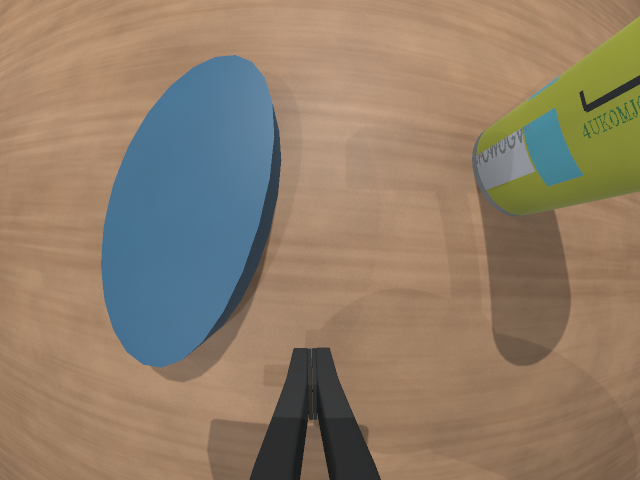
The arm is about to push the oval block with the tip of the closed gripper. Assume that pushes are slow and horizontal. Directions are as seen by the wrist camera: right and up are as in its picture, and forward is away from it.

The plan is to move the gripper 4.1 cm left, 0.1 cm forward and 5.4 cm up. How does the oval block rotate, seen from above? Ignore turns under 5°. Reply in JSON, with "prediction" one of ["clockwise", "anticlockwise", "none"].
{"prediction": "none"}

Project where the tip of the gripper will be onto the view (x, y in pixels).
(217, 242)

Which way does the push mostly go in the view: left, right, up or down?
up
